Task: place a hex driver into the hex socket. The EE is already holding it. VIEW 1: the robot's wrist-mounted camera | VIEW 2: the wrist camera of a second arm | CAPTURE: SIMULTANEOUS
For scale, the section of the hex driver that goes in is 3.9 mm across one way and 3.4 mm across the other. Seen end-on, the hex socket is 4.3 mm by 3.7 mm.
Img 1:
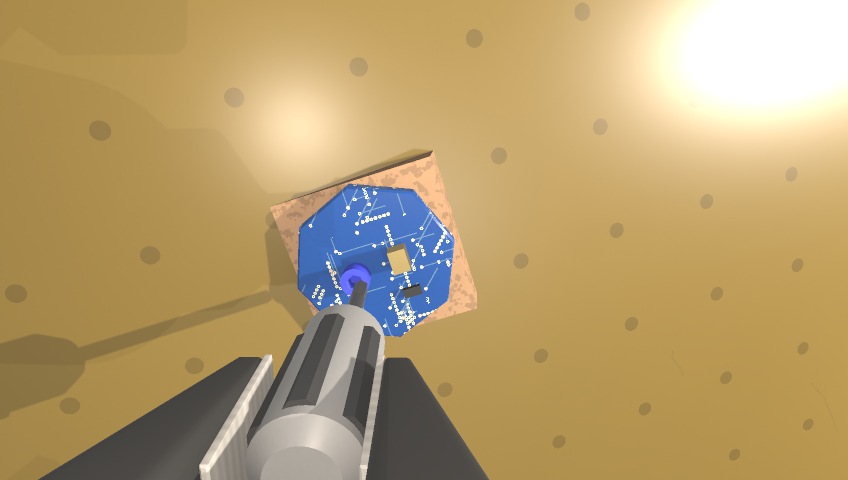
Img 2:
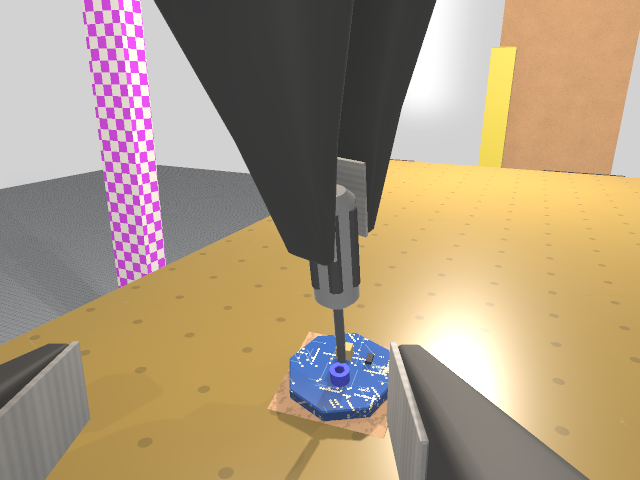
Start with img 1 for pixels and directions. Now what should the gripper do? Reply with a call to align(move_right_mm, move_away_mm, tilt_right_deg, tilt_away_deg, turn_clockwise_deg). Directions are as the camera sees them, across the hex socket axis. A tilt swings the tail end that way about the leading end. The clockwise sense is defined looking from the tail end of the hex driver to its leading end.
align(-2.1, 0.8, 0, 1, -18)
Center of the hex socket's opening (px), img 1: (354,283)
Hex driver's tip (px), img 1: (361,286)
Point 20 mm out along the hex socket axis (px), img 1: (345,311)
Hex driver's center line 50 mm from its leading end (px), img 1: (332,380)
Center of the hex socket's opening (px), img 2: (339,369)
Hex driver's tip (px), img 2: (342,360)
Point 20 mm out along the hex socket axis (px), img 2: (337,332)
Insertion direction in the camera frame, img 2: [0.07, 0.86, 0.50]
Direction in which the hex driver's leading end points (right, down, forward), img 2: [0.08, 0.86, 0.50]
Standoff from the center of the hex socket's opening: 3.0 mm
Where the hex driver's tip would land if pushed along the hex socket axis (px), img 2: (342,366)
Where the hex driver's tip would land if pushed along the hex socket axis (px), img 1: (362,282)
